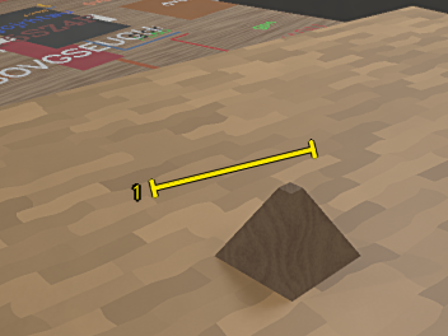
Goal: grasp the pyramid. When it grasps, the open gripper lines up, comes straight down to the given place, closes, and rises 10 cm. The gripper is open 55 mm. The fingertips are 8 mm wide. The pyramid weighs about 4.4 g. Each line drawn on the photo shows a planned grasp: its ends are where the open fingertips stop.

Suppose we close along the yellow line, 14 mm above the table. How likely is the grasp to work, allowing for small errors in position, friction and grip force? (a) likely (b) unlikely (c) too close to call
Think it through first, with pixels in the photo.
Open fingertips: (153, 188) and (312, 149)
Way in: clear.
Between the pads: nothing. They close 18 mm to the side of it.
Answer: b
